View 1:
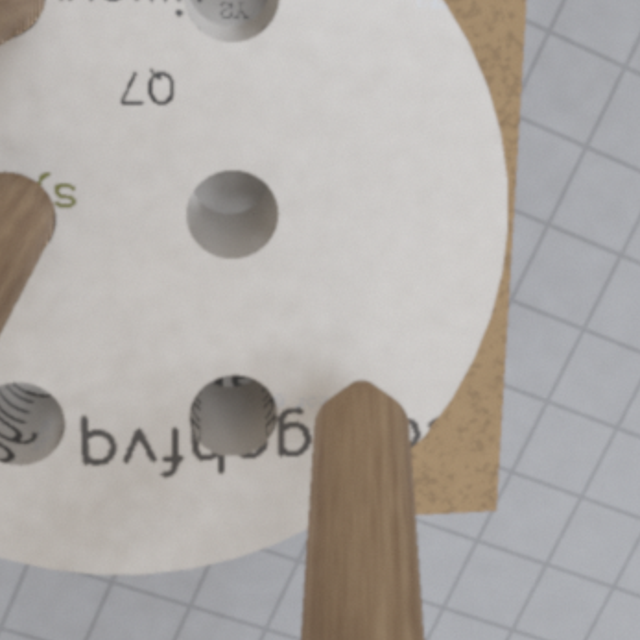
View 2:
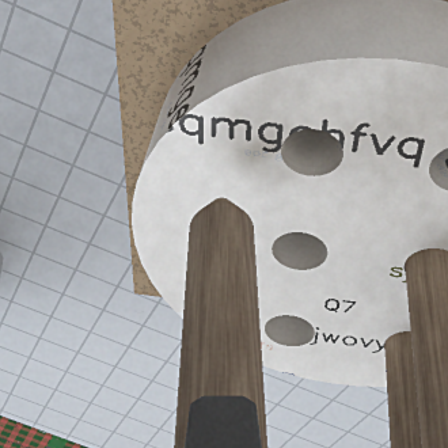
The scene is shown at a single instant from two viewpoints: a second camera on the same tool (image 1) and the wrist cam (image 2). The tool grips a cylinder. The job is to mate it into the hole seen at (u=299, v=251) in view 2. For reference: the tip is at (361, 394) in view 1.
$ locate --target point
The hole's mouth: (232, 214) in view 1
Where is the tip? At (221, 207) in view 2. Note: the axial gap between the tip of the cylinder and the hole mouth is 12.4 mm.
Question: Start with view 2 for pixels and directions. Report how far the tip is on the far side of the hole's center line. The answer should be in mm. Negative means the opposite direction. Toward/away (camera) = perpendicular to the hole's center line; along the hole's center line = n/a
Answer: -26

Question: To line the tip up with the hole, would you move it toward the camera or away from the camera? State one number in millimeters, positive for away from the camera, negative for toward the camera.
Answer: 26

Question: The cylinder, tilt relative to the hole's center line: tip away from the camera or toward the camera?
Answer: Away

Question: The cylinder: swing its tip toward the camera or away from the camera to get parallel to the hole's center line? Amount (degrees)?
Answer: 11 degrees toward

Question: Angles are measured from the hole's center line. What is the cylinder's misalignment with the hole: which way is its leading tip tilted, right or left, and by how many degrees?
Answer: Left, 7 degrees

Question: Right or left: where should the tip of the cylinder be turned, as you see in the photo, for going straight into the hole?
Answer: right

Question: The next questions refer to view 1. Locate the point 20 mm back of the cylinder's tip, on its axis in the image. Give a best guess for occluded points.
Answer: (362, 477)

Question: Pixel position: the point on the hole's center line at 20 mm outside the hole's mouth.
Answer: (235, 251)

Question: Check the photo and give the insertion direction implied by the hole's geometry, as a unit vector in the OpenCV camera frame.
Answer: [-0.13, -0.23, 0.96]

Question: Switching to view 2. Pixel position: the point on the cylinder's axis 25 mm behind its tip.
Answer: (221, 279)

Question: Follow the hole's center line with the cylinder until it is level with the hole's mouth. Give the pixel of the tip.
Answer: (228, 171)

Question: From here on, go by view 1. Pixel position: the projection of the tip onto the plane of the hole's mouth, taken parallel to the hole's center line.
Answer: (351, 362)

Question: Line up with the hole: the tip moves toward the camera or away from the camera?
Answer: Toward

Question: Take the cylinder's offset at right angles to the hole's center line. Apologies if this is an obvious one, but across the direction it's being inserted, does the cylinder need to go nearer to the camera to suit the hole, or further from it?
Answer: nearer
